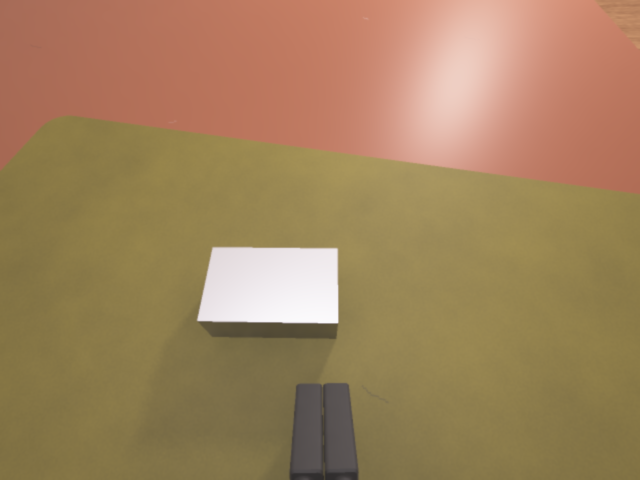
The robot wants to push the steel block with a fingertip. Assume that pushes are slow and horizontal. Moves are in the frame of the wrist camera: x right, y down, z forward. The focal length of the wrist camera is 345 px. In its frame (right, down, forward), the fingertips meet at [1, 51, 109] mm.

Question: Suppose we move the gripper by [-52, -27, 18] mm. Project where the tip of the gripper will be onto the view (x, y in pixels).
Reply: [180, 304]

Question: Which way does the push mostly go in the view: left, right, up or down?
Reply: left

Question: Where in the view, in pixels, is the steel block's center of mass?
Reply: [274, 293]

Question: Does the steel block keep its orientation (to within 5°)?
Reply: No
